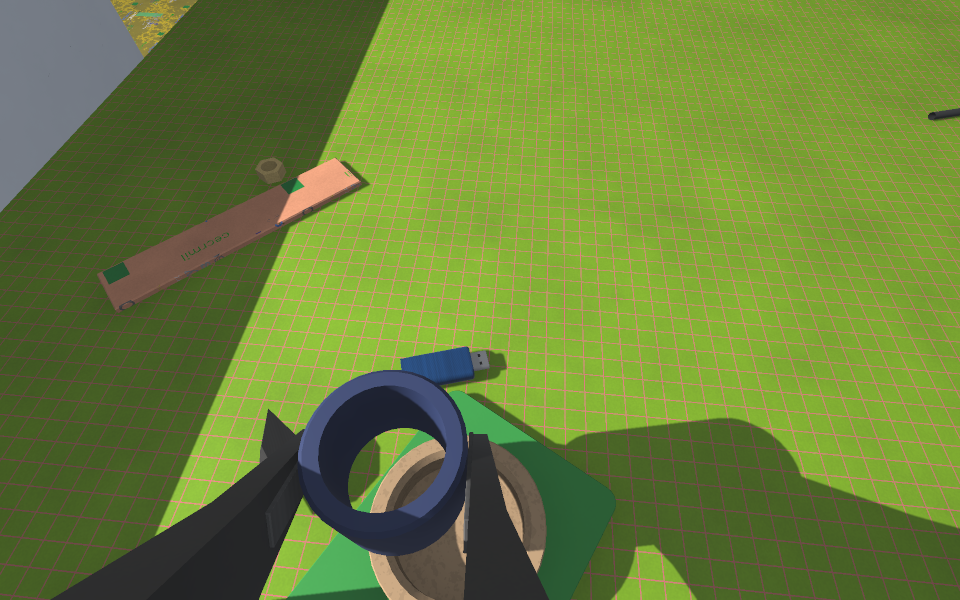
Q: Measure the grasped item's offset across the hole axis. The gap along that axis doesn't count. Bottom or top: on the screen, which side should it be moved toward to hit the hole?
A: bottom
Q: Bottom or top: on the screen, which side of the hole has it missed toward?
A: top
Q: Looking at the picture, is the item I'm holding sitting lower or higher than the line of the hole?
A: higher
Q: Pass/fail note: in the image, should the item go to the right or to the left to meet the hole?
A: To the right
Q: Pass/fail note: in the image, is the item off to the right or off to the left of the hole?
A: Off to the left
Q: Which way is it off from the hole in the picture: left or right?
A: Left
